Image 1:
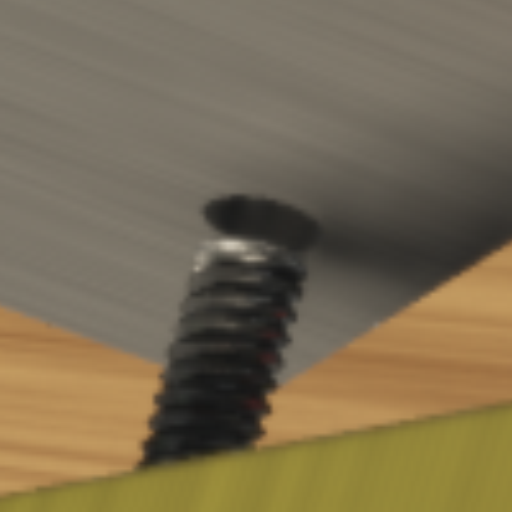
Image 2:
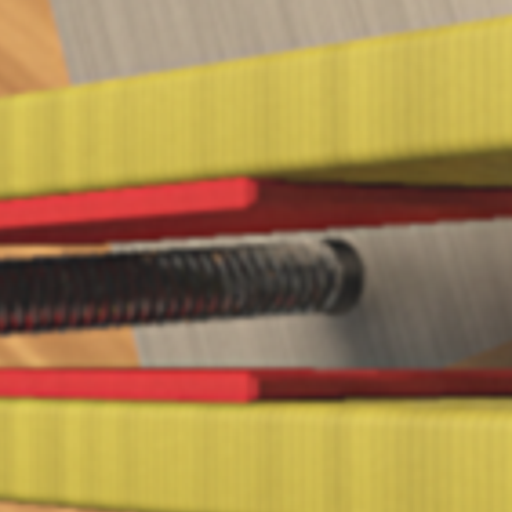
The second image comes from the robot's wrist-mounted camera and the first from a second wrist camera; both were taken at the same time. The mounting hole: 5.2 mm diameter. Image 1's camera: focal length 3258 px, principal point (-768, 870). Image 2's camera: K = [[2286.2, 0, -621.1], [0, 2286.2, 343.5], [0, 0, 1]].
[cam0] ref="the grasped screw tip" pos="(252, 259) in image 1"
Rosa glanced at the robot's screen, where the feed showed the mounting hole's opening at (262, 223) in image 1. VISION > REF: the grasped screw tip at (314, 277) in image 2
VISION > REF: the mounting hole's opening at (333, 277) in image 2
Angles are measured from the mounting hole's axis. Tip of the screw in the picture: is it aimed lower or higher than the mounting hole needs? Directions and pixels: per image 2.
higher
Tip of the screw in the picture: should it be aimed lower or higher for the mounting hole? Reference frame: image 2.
lower
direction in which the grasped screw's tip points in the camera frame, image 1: [0.29, -0.95, 0.12]
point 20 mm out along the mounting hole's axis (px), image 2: (87, 279)
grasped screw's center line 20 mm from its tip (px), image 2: (65, 292)
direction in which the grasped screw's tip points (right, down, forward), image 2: [0.92, -0.06, 0.39]
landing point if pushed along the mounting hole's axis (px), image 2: (333, 277)
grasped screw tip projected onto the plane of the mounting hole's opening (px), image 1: (263, 223)
